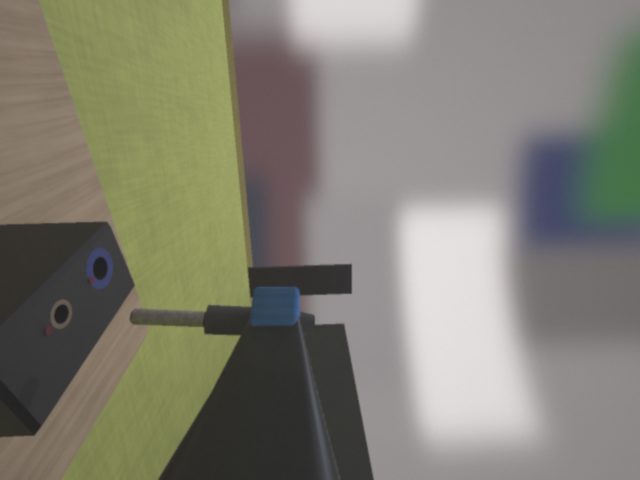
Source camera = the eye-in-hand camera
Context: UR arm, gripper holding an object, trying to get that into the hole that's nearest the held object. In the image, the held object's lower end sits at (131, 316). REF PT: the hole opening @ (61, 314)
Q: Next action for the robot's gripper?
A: Tilt the object's rear end 4.7° up in the image and 9.0° closer to the camera, pivoting on its tip. Move the object 1.1 mm up in the image and 2.3 mm closer to the camera. Then slide it straight in.
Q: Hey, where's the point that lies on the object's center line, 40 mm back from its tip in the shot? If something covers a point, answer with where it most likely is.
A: (292, 322)
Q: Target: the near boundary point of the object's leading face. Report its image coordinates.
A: (129, 316)
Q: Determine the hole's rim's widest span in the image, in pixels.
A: 20 px
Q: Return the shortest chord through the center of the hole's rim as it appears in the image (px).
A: 14 px
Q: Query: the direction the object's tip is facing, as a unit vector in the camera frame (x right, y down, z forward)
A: [-0.98, -0.08, -0.16]
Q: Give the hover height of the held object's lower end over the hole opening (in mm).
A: 15.7 mm
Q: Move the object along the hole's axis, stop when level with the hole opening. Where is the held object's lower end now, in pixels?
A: (67, 318)
